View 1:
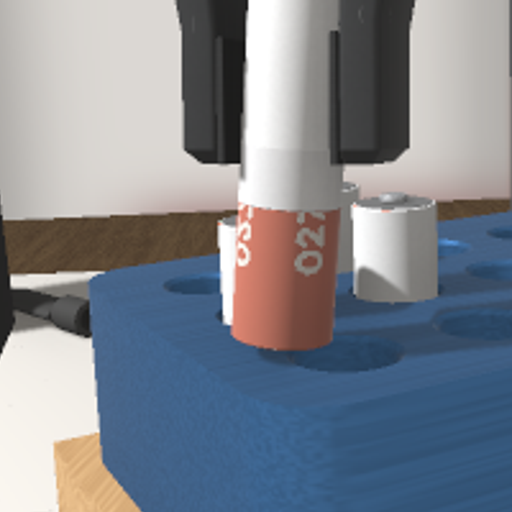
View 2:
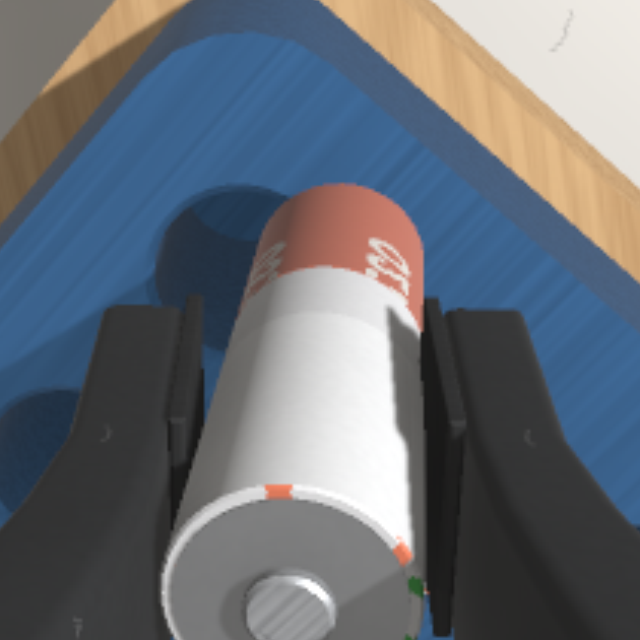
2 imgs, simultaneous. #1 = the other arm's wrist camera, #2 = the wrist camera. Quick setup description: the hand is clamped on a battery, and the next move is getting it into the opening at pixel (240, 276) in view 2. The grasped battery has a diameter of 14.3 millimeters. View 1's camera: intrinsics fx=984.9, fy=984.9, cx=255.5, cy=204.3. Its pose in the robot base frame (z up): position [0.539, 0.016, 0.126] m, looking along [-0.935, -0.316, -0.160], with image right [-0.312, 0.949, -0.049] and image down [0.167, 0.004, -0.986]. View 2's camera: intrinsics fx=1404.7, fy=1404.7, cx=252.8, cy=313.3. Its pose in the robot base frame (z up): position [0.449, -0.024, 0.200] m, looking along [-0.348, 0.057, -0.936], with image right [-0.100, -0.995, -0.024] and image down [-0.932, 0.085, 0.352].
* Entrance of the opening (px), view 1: [345, 352]
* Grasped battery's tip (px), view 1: [281, 337]
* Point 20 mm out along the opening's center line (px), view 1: [340, 211]
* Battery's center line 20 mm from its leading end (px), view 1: [289, 197]
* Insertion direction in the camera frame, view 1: [0.05, 0.99, 0.16]
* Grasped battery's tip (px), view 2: [340, 261]
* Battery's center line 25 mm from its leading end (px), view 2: [321, 392]
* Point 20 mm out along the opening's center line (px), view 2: [231, 364]
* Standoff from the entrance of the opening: 2.1 mm
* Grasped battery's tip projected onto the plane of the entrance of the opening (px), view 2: [339, 253]
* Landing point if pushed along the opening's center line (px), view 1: [282, 352]

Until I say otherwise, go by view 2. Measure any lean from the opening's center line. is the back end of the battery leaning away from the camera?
yes

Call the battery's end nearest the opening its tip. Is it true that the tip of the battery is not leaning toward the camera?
No

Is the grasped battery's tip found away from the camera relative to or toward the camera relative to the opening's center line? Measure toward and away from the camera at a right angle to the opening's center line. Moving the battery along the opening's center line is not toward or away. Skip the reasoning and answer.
Toward

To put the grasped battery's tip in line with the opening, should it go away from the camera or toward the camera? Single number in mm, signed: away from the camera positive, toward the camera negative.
2.1

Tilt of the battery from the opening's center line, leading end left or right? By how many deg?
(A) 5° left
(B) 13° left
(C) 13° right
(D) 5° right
D

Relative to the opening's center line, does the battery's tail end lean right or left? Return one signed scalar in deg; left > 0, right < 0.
5

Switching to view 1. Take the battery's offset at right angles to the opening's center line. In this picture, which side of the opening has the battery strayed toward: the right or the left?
It has strayed toward the left.

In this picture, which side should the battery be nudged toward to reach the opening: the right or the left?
It should be nudged toward the right.
